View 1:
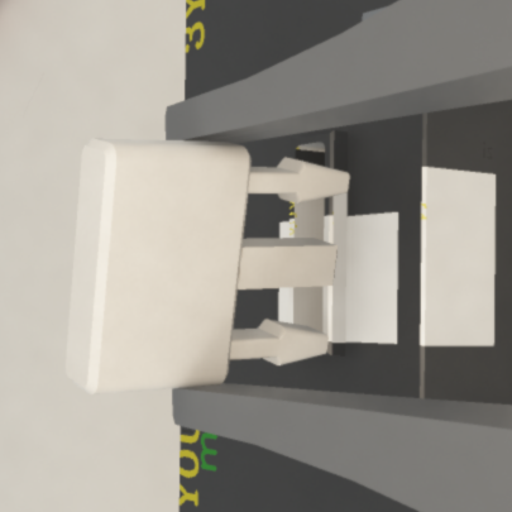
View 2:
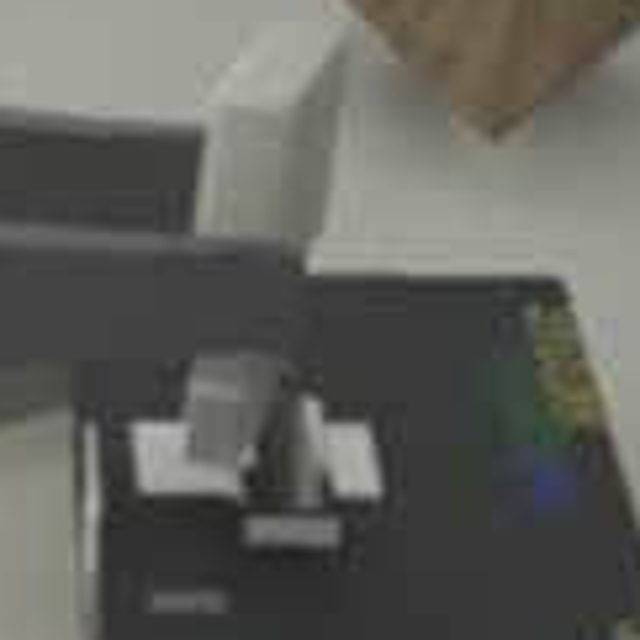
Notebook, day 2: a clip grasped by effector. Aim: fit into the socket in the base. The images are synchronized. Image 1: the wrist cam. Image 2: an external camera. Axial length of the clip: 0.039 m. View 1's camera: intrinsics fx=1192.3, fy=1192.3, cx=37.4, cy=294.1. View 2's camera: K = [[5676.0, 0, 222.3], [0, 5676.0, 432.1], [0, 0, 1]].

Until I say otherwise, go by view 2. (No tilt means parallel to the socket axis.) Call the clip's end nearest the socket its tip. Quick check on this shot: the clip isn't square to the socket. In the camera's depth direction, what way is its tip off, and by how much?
Toward the camera, 4°

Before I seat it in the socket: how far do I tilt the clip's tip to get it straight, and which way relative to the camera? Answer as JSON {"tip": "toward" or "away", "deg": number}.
{"tip": "away", "deg": 4}

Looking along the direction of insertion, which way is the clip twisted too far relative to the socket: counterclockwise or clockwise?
clockwise

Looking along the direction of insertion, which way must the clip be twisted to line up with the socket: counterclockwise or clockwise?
counterclockwise

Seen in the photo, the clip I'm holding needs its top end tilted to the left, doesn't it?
Yes

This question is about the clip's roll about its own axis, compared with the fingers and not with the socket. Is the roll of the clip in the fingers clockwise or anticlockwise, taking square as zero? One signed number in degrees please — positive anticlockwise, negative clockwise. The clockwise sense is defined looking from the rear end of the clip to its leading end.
-14

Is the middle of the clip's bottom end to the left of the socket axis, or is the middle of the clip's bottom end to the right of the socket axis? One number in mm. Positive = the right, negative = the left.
-5.2

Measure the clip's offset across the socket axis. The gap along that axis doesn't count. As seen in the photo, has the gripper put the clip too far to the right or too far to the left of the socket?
It has put it too far to the left.

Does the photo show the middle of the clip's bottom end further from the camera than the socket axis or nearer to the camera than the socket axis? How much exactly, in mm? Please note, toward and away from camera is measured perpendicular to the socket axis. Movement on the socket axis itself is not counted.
further, 2.4 mm
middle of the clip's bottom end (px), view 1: (325, 261)
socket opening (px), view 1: (308, 243)
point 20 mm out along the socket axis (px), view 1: (201, 237)
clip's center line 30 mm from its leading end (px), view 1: (143, 266)
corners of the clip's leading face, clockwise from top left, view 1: (324, 167), (349, 173), (326, 354), (302, 343)
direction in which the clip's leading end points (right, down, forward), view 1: [0.91, -0.03, 0.41]
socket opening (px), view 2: (282, 450)
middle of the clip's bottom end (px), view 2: (232, 426)
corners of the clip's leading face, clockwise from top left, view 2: (228, 385), (283, 395), (236, 470), (179, 460)
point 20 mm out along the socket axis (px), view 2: (291, 264)
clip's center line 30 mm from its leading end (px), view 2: (273, 143)
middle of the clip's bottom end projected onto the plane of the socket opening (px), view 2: (231, 439)
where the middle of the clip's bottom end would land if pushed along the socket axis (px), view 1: (332, 261)

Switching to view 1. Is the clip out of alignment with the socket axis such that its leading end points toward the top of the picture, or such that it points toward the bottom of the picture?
up

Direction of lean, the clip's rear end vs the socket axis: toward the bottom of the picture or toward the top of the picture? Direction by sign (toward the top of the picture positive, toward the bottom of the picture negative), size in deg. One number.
-4

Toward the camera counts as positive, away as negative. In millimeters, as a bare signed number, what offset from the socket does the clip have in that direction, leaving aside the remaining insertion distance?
5.2

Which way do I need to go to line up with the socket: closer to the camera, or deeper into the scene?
Deeper into the scene.
